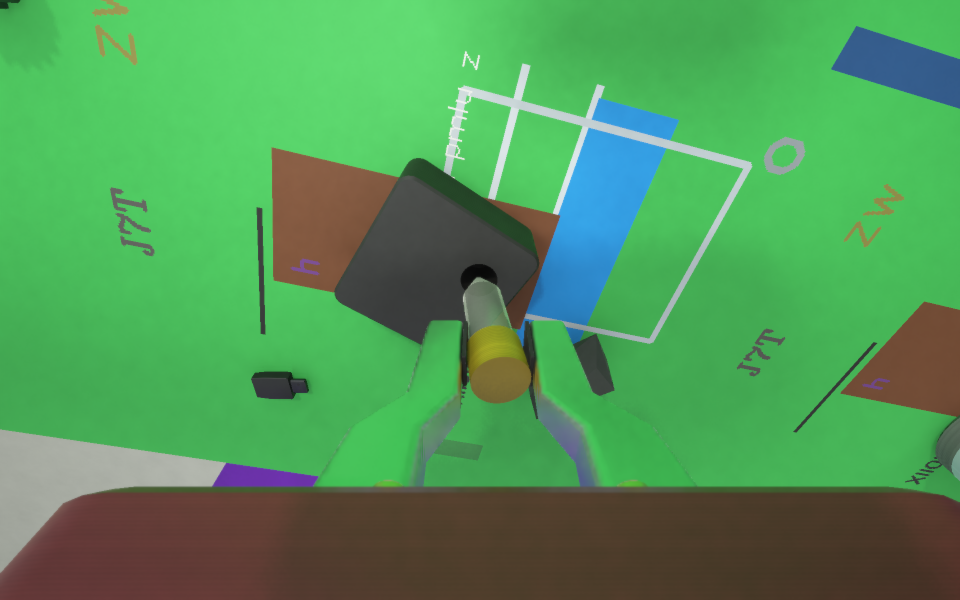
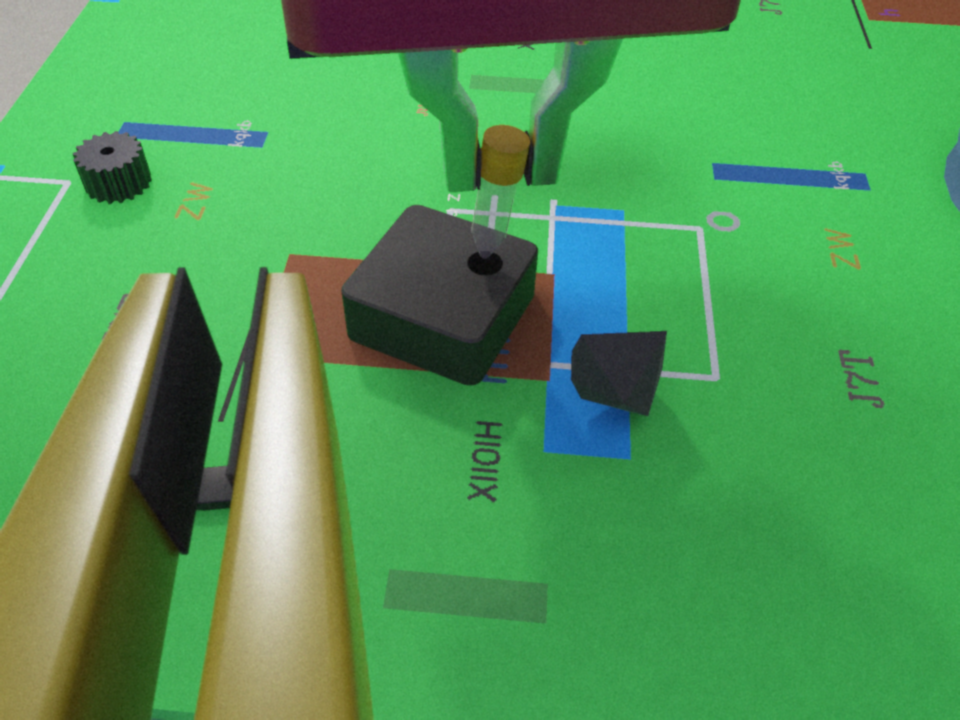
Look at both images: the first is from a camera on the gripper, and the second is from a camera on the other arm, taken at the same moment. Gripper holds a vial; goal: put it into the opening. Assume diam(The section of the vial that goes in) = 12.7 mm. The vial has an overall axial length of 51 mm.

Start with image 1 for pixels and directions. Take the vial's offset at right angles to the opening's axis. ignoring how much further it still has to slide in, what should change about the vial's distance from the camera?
make it farther

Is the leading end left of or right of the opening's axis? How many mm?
Left, 0.2 mm

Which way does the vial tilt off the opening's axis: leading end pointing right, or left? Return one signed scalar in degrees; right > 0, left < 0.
-7

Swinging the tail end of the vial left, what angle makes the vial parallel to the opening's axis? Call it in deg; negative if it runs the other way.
7

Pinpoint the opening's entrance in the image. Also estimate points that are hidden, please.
[479, 280]

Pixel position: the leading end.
[478, 281]

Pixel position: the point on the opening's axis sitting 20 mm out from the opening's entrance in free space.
[478, 311]

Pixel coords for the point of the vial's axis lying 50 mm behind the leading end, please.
[500, 378]

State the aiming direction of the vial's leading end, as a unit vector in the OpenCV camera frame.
[-0.11, -0.51, 0.85]

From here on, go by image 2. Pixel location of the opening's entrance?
[485, 263]

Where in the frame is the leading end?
[484, 255]

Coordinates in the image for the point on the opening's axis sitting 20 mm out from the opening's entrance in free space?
[486, 221]

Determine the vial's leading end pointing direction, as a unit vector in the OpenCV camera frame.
[-0.13, 0.65, 0.75]

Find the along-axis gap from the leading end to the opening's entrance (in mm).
2.7 mm

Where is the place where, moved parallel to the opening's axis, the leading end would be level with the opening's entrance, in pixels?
[484, 260]

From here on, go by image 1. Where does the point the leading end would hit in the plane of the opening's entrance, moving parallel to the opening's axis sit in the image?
[478, 277]
